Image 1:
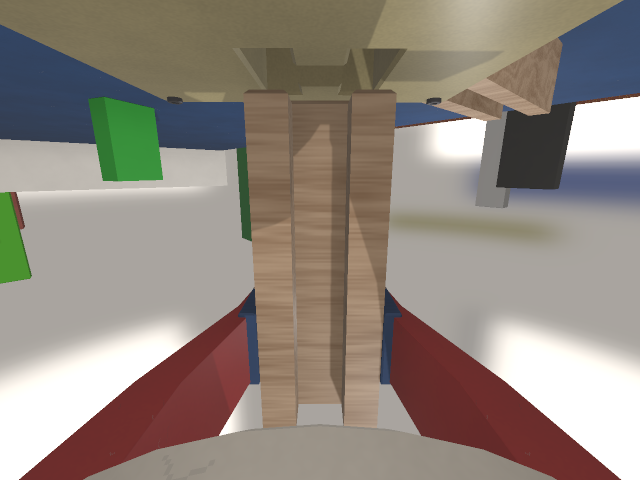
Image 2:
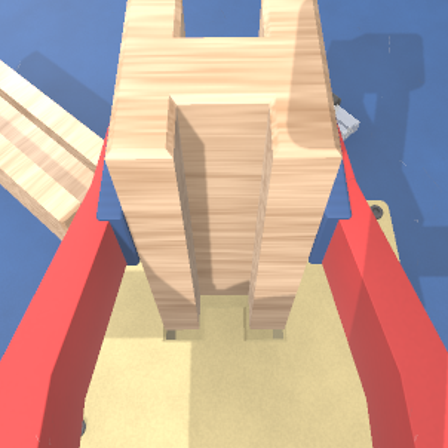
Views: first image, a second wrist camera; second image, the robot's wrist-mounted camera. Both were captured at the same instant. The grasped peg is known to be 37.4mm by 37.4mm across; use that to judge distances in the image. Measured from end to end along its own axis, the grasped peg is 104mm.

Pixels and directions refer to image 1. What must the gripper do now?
It's lined up and straight, so slide it straight in.
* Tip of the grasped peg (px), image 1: (319, 106)
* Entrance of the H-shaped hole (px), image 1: (319, 77)
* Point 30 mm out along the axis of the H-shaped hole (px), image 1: (319, 179)
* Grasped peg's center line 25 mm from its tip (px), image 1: (319, 188)
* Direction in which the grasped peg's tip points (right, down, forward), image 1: [0.00, -0.97, -0.23]
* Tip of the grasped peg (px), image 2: (224, 272)
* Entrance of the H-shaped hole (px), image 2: (224, 280)
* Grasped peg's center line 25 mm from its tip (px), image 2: (223, 243)
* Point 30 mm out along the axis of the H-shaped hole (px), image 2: (224, 246)
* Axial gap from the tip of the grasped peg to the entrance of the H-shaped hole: 8 mm
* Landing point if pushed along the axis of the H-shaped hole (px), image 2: (224, 281)
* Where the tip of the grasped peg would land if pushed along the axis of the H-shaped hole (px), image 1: (320, 77)

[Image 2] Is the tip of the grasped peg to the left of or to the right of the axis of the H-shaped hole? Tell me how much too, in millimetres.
0 mm
